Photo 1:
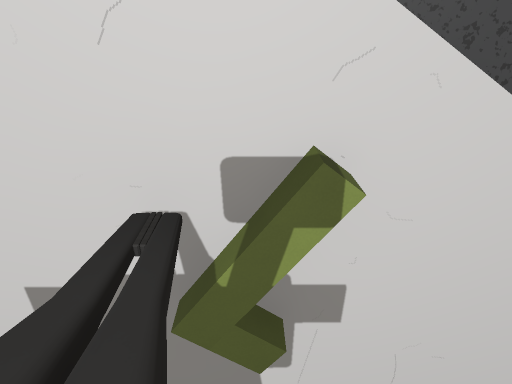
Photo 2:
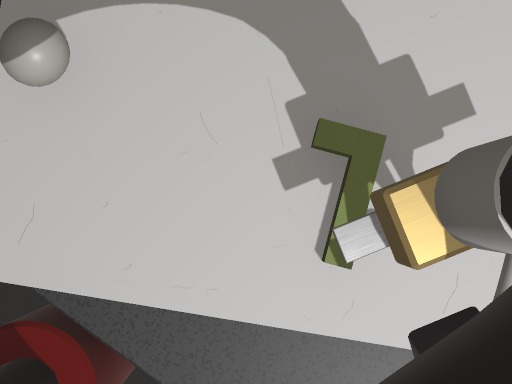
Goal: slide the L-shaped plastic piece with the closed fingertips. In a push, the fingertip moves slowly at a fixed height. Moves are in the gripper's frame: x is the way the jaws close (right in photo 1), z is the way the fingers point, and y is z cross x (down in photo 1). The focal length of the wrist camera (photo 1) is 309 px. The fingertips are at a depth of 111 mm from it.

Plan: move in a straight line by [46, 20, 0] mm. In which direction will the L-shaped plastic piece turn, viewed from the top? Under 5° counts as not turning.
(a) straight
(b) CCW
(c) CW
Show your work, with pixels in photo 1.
The push goes from [157, 216] to [282, 260].
In photo 1, it goes mostly right.
The center of mass is at [254, 276].
The push's line passes above the center of mass.
Pushing right, above the center of mass, turns it clockwise.
Answer: c
